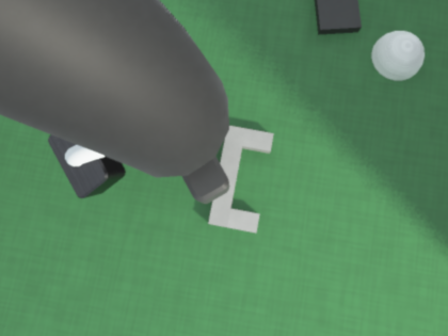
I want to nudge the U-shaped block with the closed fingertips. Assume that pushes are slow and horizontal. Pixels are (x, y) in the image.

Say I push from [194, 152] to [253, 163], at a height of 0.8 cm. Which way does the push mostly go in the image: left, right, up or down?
right

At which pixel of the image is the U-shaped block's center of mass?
[235, 177]

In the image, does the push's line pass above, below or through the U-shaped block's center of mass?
Above it

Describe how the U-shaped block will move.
It slides, and turns clockwise by about 35° (seen from above).
